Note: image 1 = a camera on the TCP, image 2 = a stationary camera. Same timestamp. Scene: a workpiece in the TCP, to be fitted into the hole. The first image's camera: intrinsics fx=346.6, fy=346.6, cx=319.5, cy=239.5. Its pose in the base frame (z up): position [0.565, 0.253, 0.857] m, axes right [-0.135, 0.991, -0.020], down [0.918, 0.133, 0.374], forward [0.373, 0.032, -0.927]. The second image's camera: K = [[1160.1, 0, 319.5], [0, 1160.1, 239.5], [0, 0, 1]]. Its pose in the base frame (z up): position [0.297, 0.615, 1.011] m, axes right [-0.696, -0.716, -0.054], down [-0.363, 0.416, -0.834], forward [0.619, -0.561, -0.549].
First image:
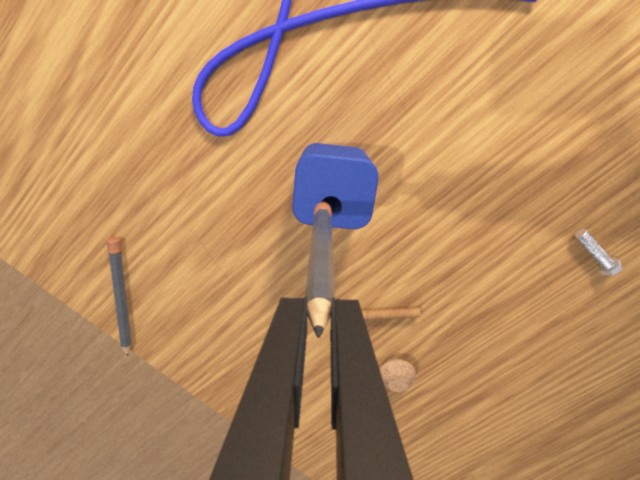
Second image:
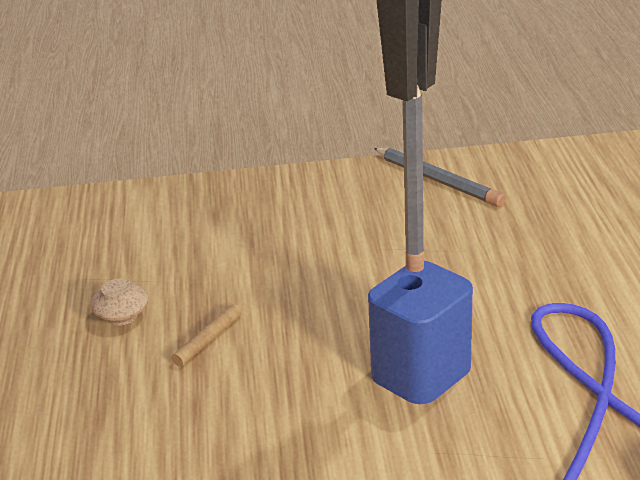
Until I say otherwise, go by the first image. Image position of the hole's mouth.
(330, 206)
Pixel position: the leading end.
(322, 210)
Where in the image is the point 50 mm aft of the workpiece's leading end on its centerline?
(321, 245)
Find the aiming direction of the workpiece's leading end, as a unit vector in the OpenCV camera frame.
[0.02, -0.38, 0.93]
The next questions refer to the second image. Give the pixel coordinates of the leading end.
(414, 268)
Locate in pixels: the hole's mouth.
(410, 282)
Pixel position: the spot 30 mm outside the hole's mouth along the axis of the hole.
(409, 232)
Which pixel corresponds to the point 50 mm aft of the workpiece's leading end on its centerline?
(413, 183)
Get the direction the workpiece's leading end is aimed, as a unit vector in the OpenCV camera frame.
[0.06, 0.83, 0.55]
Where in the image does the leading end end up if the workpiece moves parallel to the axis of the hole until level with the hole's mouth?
(415, 278)
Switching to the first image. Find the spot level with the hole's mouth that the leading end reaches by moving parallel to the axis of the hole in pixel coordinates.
(322, 206)
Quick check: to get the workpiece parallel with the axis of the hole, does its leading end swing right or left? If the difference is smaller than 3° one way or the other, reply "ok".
ok
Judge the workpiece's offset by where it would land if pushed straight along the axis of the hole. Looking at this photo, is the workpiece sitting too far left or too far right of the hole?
It's sitting too far left.
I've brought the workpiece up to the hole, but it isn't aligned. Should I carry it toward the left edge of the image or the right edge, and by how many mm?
The right edge, 5 mm
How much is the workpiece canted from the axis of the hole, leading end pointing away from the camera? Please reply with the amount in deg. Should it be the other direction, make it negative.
0
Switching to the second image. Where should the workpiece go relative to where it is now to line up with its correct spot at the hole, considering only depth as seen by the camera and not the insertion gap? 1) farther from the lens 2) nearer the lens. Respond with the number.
2
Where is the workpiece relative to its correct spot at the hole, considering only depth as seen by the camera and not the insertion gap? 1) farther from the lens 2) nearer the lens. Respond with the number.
1
